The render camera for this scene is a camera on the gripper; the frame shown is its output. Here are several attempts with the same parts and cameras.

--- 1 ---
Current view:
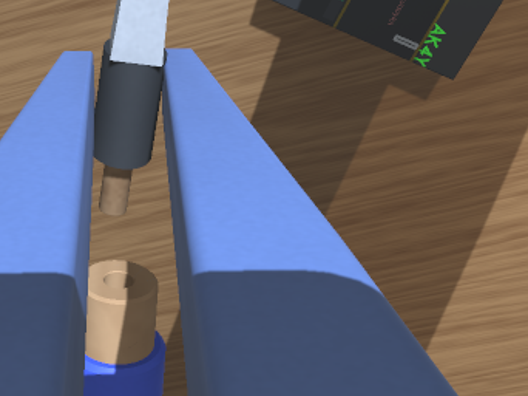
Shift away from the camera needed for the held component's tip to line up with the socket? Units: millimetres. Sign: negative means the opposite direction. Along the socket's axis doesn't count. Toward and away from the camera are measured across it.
-1.3
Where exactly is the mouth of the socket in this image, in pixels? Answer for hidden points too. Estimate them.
(118, 279)

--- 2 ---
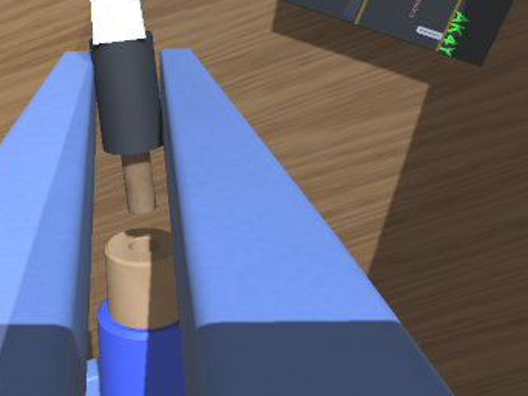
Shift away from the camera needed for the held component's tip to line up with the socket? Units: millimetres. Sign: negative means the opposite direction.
3.9
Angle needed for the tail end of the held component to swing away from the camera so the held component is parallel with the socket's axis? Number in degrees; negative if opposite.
-10
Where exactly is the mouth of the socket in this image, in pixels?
(144, 244)

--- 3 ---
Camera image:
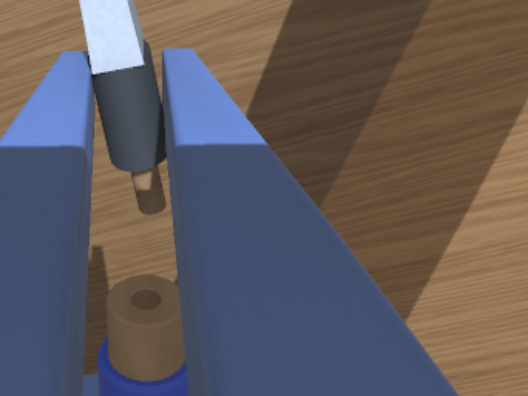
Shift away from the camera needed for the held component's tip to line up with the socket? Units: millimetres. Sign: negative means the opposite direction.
-4.0
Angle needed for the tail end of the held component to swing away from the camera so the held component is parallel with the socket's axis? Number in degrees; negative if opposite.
-5
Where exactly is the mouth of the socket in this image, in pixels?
(146, 298)

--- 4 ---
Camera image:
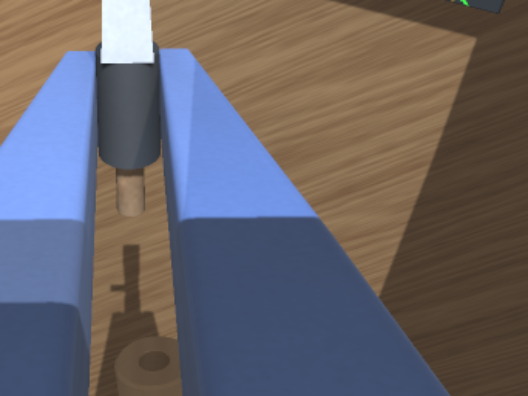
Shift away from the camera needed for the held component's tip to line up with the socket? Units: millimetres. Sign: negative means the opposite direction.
-7.1
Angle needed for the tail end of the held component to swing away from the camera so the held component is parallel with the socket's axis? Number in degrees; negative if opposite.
-3
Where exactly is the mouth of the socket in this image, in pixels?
(154, 360)

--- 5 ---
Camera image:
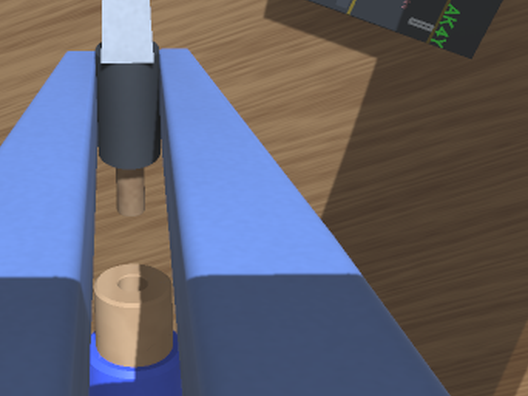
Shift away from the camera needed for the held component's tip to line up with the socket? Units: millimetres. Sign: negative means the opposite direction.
0.0
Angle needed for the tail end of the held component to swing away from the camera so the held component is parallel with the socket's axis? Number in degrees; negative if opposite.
0
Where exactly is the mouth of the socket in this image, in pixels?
(132, 283)

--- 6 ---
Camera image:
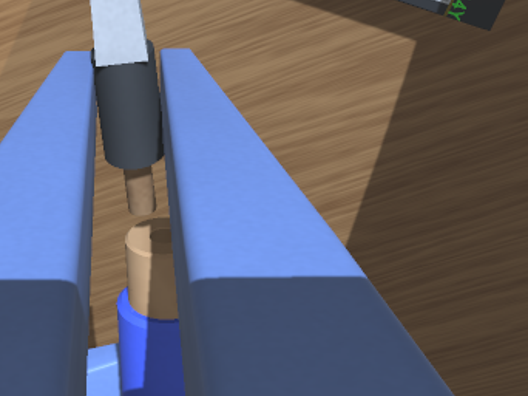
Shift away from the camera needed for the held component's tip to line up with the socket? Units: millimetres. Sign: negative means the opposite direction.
0.6
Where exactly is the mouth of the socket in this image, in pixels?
(164, 235)
